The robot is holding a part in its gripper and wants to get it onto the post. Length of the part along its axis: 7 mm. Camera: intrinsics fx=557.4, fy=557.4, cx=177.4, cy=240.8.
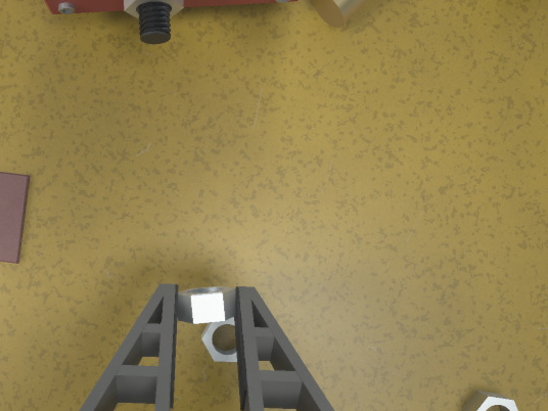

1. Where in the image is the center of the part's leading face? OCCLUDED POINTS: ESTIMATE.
(205, 290)

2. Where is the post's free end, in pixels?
(155, 39)

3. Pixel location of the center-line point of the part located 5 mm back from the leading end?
(207, 310)

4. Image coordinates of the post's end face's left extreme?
(140, 39)

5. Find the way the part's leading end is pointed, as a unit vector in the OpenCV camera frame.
[-0.10, -0.99, -0.03]

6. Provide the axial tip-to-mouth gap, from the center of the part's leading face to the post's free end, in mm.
62.7 mm

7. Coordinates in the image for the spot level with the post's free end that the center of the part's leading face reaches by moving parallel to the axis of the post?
(192, 35)

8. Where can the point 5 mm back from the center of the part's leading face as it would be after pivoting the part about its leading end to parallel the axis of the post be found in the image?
(206, 310)

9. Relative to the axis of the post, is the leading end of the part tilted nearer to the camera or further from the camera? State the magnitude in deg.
Nearer, 2°
